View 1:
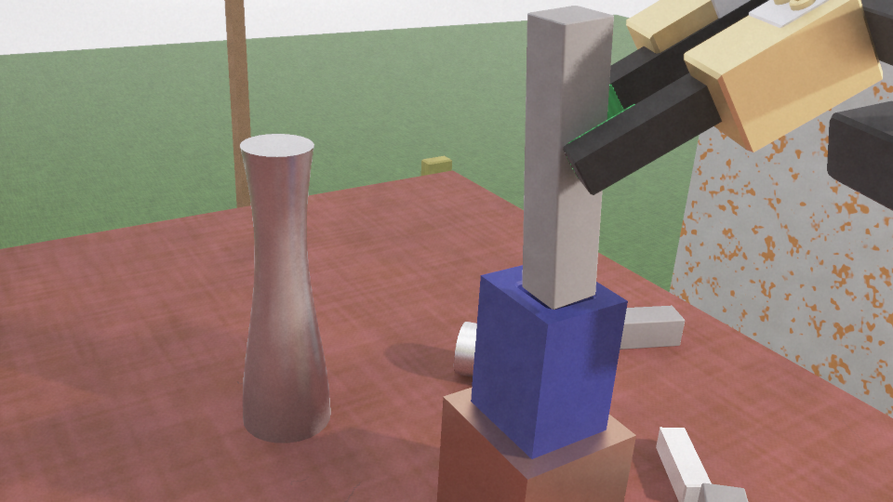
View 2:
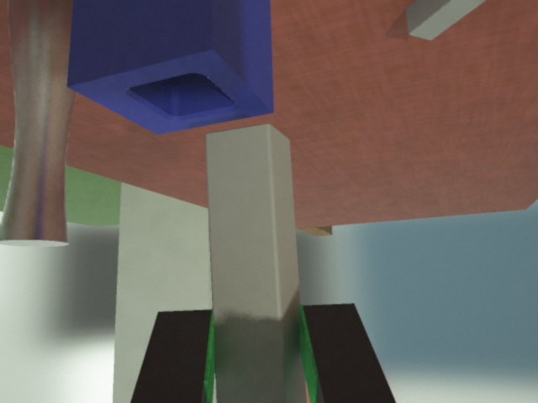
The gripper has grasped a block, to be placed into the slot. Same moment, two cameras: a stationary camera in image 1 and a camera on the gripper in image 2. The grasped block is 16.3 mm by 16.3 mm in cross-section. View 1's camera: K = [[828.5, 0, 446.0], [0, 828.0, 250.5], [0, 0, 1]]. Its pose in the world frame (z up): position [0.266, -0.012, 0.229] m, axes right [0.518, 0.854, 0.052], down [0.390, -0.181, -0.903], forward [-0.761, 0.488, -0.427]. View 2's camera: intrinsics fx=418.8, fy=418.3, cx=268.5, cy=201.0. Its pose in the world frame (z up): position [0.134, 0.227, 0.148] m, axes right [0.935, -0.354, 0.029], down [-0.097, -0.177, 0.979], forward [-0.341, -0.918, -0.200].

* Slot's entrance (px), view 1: (555, 289)
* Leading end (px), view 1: (558, 290)
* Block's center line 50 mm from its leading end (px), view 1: (565, 135)
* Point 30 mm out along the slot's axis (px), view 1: (566, 204)
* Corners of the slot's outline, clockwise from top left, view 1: (514, 283), (559, 272), (597, 296), (551, 309)
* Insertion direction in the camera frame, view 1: [-0.05, 0.90, 0.43]
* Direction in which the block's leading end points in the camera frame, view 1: [0.03, 0.88, 0.47]
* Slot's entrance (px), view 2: (184, 99)
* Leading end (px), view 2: (248, 136)
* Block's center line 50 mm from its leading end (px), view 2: (260, 346)
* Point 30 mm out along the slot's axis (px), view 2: (183, 224)
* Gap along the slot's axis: 7.8 mm
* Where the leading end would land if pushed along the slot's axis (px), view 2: (248, 106)
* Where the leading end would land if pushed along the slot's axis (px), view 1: (555, 313)
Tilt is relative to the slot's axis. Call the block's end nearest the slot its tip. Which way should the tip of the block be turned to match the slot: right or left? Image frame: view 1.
Left
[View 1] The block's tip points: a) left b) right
b
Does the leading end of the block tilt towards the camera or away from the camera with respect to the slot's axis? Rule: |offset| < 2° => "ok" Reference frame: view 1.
Away
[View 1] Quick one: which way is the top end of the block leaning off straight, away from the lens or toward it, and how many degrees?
Toward the lens, 3°
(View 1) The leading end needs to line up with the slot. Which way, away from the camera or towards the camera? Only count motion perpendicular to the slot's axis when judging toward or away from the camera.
Away
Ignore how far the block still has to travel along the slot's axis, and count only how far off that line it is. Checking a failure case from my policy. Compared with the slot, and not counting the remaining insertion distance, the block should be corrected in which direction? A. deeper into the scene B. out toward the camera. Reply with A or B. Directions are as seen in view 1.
A
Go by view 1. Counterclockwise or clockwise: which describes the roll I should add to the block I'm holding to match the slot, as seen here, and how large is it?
Counterclockwise, 2°.
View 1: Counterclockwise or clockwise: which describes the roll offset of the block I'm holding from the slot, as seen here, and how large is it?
Clockwise, 2°.
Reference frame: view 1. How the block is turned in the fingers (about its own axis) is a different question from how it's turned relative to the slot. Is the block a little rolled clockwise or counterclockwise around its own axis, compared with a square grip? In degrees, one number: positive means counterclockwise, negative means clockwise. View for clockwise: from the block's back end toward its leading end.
22
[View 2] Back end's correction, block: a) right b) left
b
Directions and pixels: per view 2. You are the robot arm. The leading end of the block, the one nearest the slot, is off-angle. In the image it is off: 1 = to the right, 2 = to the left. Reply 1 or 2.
2
